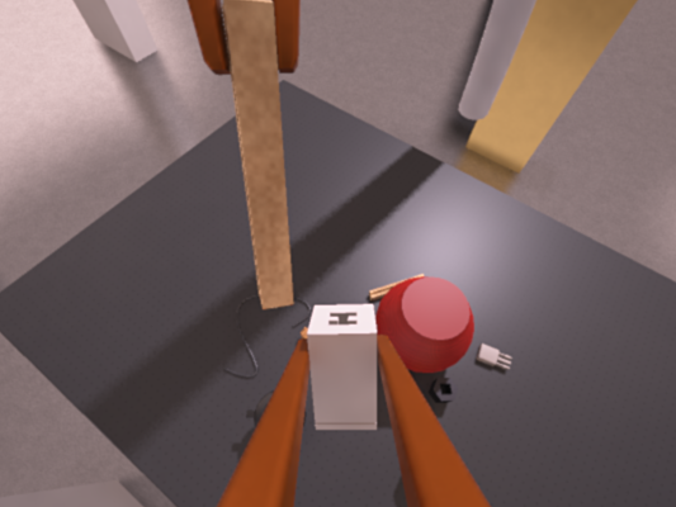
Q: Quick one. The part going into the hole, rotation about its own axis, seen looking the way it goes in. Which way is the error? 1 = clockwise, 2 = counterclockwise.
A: 2

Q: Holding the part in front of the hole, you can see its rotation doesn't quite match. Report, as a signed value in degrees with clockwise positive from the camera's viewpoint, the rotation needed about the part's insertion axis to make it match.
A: +21 degrees

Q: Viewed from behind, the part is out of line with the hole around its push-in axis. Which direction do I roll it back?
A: Clockwise

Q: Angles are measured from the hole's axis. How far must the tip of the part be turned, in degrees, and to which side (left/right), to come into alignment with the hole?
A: 2 degrees, right

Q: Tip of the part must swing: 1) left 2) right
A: 2

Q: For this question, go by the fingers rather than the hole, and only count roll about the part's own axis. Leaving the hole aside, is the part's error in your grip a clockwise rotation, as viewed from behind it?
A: No

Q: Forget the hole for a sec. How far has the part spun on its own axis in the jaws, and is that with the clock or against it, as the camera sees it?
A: 14 degrees against the clock

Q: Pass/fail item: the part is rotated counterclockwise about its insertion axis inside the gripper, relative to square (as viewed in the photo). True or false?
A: True

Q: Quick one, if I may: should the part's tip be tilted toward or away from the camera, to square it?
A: Toward

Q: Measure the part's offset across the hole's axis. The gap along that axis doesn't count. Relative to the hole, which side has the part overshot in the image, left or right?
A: Left

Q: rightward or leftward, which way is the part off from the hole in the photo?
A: leftward

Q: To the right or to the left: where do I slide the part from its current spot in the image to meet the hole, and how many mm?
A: To the right, 25 mm

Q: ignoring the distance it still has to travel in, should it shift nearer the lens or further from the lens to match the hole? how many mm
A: further from the lens, 4 mm
